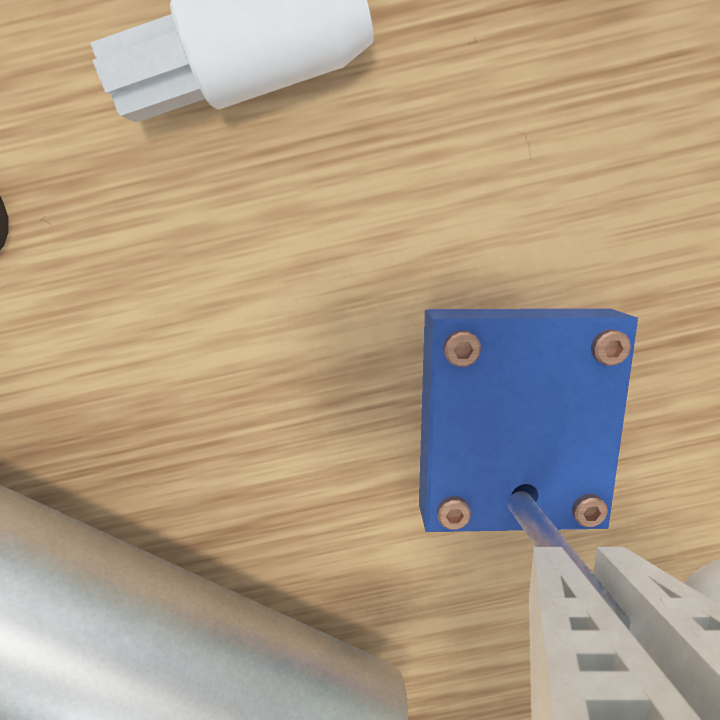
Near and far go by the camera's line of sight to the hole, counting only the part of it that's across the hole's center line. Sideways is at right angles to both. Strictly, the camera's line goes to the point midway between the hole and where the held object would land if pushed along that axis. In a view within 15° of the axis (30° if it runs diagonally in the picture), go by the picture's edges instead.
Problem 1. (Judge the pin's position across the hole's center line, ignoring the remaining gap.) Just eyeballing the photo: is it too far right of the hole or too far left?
It's too far left.
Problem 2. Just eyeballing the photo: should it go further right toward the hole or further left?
It should go further right.
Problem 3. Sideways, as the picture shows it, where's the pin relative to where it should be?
Too far left
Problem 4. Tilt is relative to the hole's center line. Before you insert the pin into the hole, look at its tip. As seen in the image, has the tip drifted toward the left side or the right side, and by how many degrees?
The left side, 4 degrees
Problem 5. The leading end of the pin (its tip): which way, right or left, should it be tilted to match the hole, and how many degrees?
Right, 4°
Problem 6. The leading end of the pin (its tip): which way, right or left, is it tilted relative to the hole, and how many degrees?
Left, 4°
